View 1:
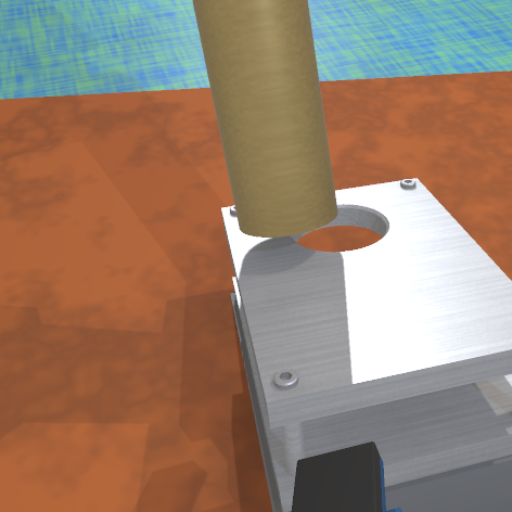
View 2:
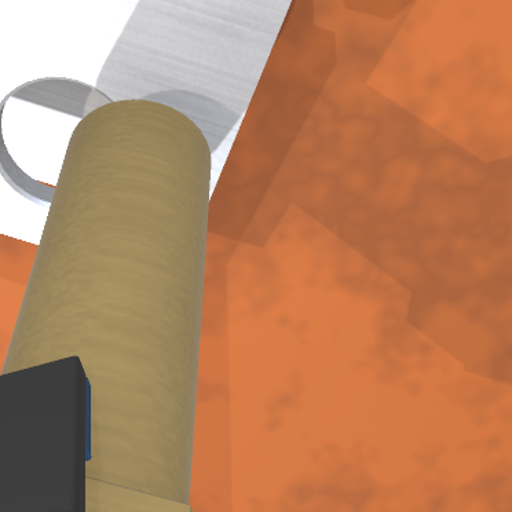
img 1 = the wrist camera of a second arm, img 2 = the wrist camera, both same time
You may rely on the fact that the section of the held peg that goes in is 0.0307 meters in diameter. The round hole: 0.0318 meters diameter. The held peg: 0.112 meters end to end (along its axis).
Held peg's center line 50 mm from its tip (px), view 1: (259, 50)
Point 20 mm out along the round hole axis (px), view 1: (335, 170)
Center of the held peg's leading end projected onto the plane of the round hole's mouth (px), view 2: (143, 141)
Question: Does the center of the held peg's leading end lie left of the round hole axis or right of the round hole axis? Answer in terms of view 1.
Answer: Left
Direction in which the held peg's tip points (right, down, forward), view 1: [0.12, 0.91, 0.39]
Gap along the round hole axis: 9.4 mm
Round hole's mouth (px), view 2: (60, 146)
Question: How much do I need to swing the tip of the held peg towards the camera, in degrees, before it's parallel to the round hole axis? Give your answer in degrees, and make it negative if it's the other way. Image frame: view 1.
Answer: -8
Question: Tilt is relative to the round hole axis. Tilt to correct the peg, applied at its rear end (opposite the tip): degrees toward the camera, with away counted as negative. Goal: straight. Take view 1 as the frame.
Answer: 8°
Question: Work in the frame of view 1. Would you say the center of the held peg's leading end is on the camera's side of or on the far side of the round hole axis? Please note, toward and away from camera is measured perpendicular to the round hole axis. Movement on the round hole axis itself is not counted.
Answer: Camera's side
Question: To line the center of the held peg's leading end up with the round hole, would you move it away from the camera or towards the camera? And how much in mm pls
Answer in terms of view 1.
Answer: Away, 10.4 mm
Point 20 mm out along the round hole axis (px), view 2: (42, 189)
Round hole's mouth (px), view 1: (338, 226)
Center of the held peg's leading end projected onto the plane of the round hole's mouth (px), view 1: (291, 245)
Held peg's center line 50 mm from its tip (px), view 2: (106, 340)
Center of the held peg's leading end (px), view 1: (288, 219)
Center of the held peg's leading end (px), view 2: (138, 161)
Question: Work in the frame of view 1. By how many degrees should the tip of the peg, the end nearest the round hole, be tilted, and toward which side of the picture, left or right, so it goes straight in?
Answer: 4° to the left
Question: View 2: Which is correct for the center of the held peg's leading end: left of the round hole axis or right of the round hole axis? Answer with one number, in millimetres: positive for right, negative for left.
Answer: +17.2
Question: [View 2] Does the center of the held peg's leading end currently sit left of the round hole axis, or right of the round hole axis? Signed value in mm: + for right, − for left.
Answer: +17.2
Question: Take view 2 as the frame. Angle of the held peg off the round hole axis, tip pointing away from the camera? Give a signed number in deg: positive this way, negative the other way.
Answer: -9
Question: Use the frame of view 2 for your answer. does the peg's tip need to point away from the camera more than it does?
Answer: yes
